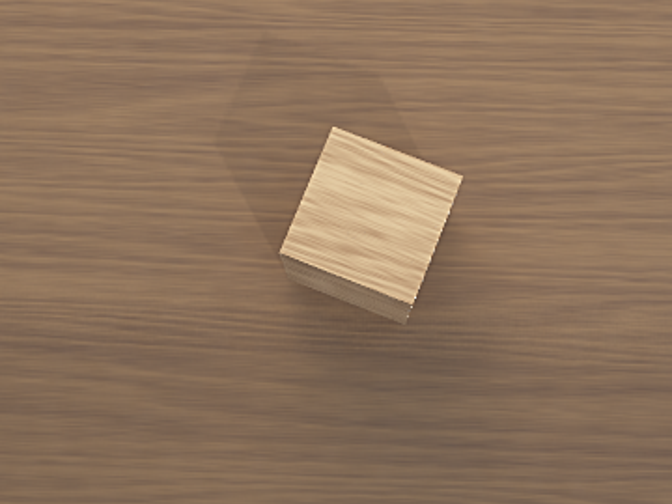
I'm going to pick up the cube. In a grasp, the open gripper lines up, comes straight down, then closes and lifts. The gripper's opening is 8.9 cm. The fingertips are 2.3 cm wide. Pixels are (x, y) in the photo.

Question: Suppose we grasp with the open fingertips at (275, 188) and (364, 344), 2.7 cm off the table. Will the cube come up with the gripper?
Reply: No
